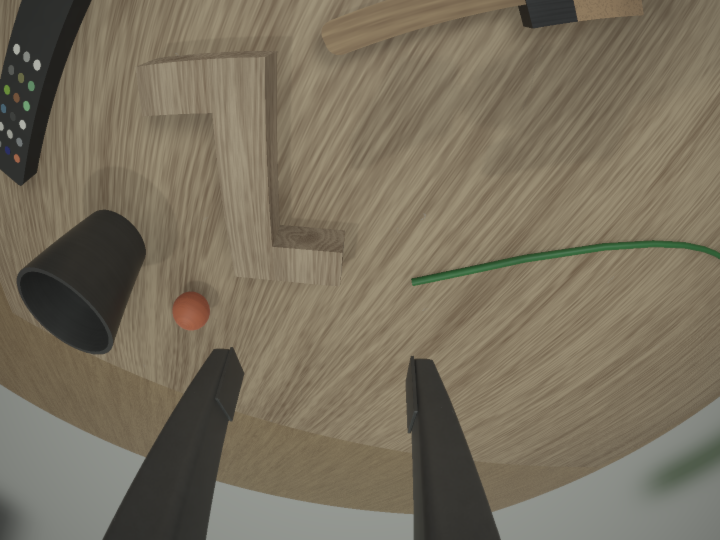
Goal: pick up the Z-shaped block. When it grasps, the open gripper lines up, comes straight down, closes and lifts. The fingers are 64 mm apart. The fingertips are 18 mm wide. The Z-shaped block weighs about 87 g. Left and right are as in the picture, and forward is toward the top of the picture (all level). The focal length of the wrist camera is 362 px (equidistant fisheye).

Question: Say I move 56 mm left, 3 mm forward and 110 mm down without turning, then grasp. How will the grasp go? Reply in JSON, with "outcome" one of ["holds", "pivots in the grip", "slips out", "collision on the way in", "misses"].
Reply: {"outcome": "holds"}
